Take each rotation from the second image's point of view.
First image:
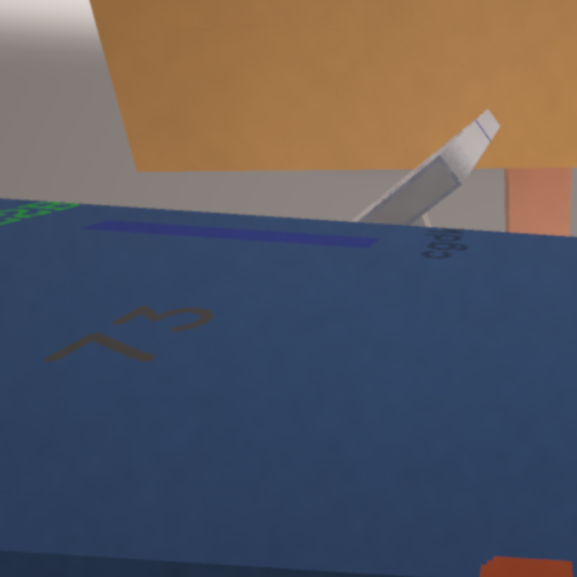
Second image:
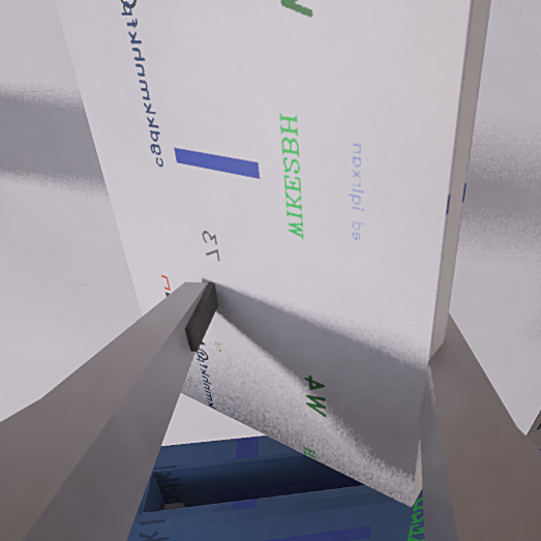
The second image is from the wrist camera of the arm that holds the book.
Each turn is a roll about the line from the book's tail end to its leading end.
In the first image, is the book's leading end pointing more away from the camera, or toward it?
Toward

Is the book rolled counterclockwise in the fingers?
No

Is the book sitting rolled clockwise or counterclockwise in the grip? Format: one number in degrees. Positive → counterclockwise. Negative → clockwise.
-28
